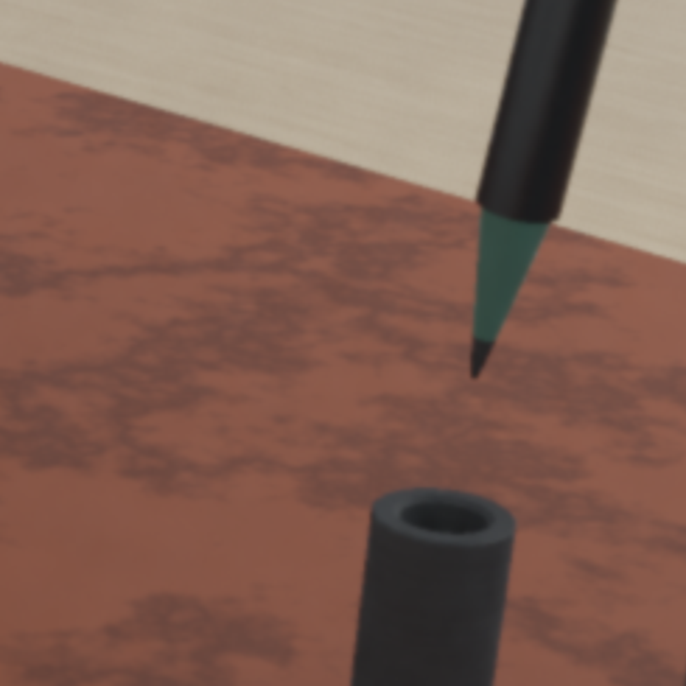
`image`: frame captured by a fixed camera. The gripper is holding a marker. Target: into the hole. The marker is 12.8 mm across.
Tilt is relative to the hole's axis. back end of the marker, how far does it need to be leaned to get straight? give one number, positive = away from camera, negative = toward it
+4°

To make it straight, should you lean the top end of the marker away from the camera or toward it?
away

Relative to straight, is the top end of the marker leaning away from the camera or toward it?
It leans 4 degrees toward the camera.

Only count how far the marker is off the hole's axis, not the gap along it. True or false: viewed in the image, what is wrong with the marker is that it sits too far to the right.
True

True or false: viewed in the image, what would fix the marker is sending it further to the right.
False

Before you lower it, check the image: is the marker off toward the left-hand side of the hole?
No

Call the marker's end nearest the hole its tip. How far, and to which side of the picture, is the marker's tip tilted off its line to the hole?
6° to the left

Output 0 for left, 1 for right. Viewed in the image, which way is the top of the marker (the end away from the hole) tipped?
1
